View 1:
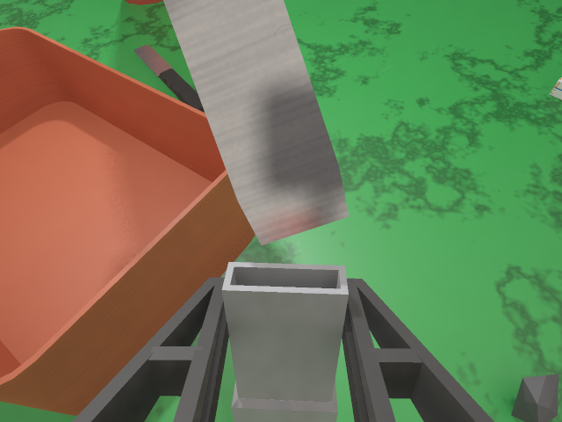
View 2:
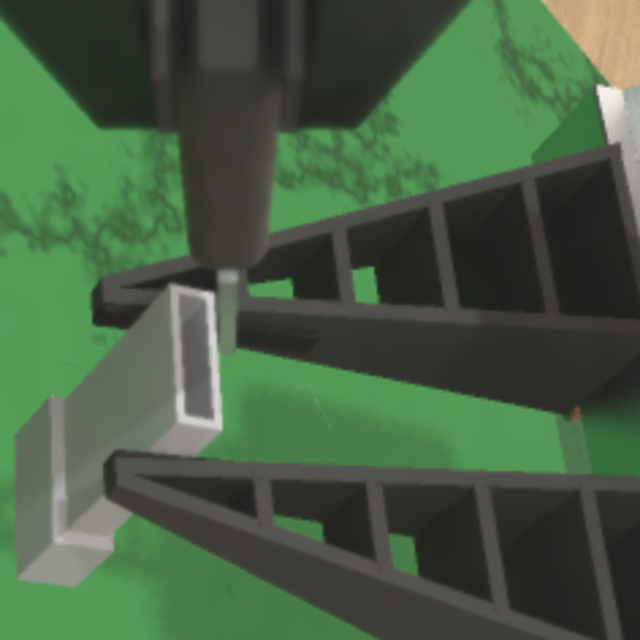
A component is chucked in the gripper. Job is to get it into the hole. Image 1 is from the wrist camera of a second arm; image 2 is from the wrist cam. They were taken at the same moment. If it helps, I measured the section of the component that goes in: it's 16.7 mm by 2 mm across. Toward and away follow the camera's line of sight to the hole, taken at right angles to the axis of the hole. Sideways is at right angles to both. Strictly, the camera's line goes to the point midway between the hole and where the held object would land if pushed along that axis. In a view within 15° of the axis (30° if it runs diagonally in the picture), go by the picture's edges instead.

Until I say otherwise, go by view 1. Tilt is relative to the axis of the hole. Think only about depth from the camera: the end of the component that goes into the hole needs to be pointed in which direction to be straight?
Away from the camera
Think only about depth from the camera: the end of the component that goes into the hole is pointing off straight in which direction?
Toward the camera
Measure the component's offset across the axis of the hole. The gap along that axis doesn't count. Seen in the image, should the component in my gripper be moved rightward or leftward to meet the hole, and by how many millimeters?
Leftward, 3.0 mm
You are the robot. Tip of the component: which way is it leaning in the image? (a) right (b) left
a
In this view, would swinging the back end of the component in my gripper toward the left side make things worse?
Yes
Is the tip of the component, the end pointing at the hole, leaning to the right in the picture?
Yes
